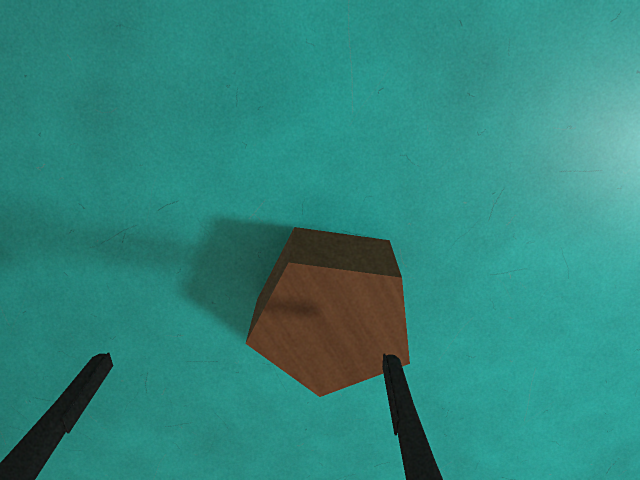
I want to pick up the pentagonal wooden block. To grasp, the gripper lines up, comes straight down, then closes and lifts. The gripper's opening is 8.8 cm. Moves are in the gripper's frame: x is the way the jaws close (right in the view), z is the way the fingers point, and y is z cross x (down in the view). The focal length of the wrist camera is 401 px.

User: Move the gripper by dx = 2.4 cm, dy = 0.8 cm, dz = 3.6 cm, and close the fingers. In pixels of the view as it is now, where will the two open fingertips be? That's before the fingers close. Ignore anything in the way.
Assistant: [214, 312] and [427, 312]

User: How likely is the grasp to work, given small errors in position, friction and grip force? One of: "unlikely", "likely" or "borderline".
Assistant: likely
